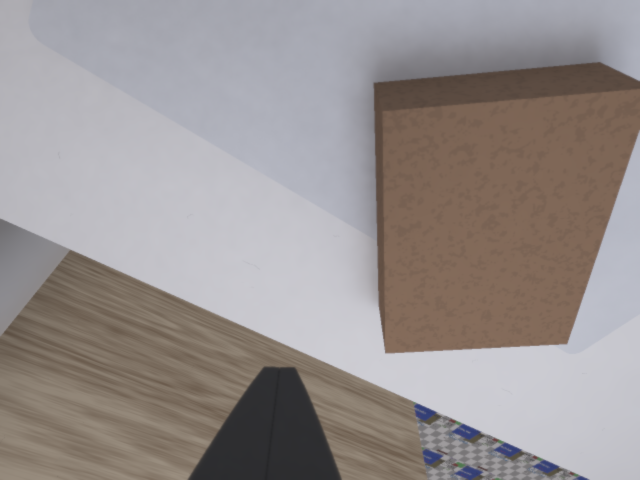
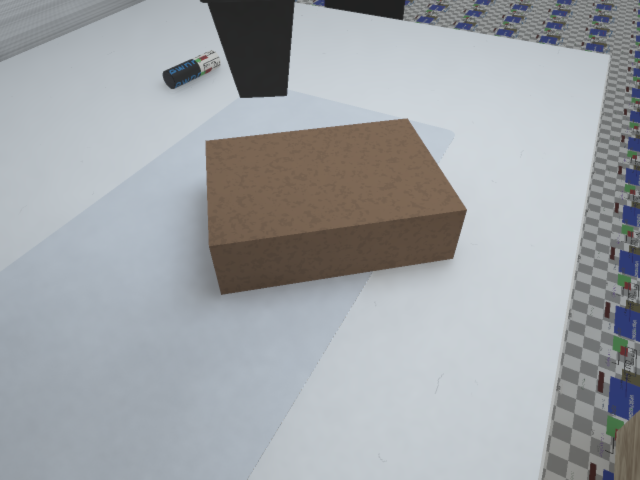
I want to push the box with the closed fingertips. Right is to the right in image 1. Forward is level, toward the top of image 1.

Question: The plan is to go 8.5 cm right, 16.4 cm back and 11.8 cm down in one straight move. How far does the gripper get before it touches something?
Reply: All the way
